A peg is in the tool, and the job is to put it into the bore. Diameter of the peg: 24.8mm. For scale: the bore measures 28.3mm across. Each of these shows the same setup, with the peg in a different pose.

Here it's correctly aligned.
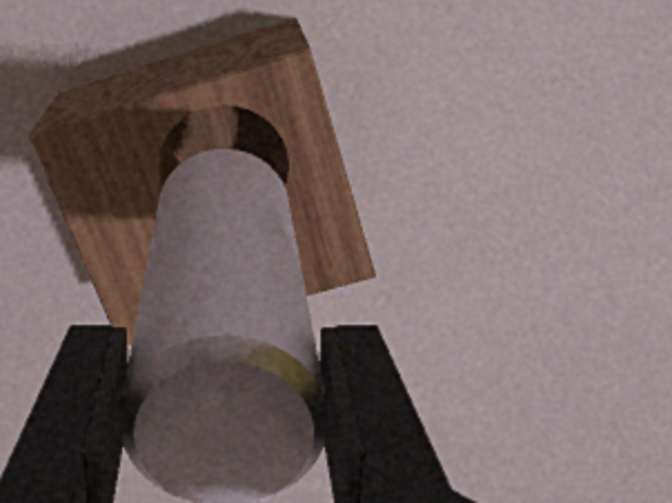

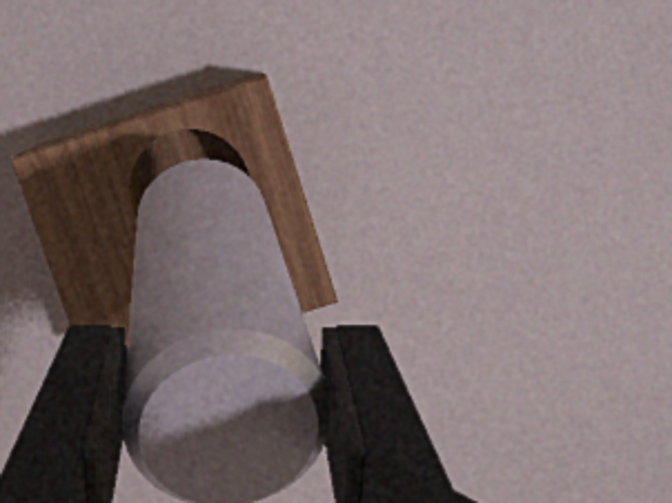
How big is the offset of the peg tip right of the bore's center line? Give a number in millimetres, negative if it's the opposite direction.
+3.6
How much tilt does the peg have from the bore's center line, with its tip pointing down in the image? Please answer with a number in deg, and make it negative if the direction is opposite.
-11
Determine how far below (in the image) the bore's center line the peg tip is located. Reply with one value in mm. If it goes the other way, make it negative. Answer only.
-0.2
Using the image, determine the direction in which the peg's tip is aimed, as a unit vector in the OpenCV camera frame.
[-0.08, -0.30, 0.95]
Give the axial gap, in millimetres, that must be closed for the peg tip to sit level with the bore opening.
Unclear when looking along the axis: roughly 19 to 38 mm. A side view would settle it.
